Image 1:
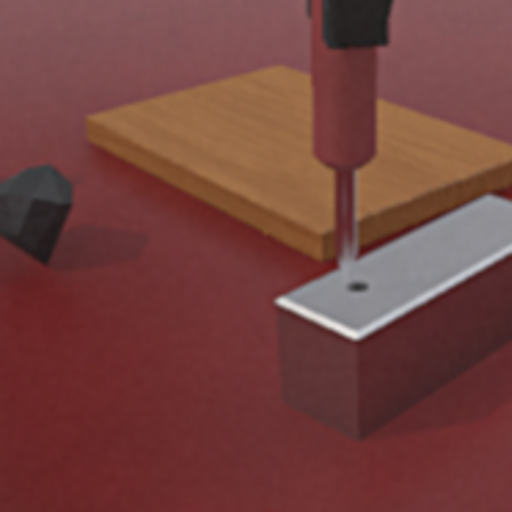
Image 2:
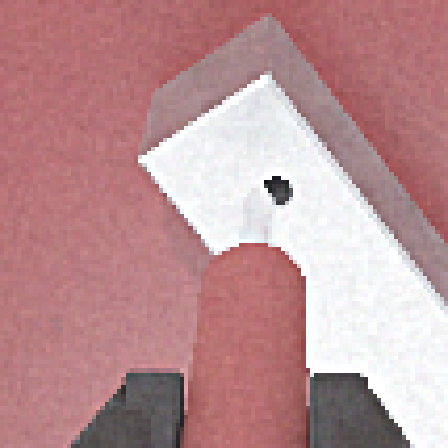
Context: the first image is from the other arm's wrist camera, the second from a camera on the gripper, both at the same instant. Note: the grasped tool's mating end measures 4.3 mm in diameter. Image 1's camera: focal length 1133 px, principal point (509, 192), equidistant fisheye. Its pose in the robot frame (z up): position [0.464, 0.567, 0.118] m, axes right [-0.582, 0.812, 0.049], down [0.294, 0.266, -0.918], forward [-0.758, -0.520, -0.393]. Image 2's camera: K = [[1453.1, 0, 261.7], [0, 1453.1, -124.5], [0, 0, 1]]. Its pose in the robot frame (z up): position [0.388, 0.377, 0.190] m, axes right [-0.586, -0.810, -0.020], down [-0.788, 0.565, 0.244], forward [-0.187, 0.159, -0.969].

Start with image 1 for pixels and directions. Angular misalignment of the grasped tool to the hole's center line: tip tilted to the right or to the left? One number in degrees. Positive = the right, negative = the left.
0

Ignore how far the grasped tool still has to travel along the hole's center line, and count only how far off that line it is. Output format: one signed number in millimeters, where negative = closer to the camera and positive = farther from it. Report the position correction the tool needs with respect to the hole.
2.6

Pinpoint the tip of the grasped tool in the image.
(346, 280)

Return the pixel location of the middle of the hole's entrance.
(357, 287)

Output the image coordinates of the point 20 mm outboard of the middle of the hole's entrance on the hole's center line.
(356, 195)

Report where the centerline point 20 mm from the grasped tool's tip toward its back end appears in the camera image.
(345, 187)

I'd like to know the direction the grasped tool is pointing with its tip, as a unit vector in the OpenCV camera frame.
[-0.05, 0.92, 0.40]

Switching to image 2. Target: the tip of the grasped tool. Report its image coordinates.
(259, 184)

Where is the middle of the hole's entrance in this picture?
(276, 192)

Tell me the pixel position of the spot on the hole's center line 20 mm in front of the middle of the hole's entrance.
(274, 267)

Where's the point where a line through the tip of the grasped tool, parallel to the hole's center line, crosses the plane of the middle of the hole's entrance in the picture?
(260, 174)

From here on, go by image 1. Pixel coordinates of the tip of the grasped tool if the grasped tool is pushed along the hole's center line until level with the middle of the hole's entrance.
(346, 293)

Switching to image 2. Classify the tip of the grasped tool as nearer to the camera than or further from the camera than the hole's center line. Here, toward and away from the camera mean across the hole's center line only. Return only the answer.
Nearer

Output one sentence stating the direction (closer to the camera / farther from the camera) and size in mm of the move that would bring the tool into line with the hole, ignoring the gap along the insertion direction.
Move it 2.5 mm farther from the camera.

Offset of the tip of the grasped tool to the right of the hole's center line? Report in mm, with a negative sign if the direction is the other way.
-2.2

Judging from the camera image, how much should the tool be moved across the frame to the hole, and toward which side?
2.2 mm toward the right
